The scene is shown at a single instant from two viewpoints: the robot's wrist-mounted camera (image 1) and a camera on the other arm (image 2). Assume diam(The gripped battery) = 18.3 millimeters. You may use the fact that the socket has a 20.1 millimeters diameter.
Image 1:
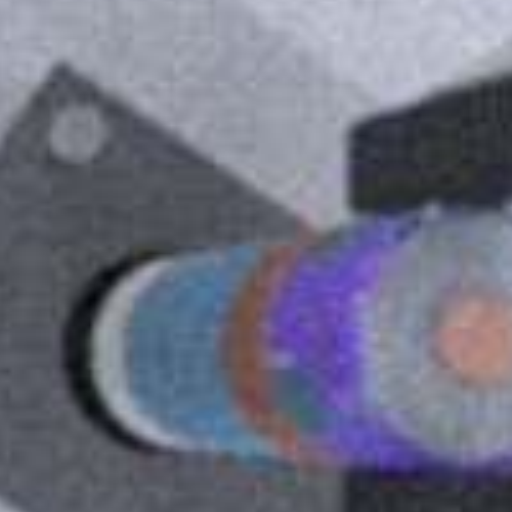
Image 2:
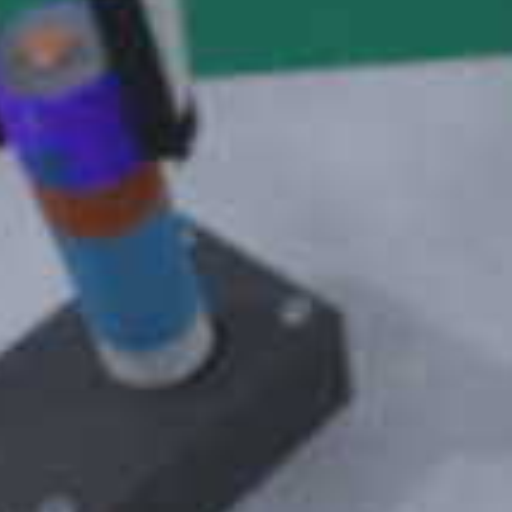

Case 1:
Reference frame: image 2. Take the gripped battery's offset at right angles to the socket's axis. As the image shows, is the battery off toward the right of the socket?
No

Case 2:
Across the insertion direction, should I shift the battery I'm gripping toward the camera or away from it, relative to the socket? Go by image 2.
I should shift it away from the camera.

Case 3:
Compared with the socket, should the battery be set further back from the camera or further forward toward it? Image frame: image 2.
Further back

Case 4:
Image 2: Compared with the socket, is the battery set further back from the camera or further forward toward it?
Further forward

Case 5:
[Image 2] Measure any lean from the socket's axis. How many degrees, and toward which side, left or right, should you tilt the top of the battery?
3 degrees, right

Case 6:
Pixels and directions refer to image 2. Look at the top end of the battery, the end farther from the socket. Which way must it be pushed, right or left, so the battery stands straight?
Right

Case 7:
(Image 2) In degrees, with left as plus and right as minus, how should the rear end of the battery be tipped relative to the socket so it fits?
-3°

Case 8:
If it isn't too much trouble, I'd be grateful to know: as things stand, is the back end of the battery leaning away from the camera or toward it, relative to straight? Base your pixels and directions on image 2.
Toward

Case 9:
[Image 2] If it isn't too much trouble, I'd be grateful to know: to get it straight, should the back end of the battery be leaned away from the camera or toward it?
Away
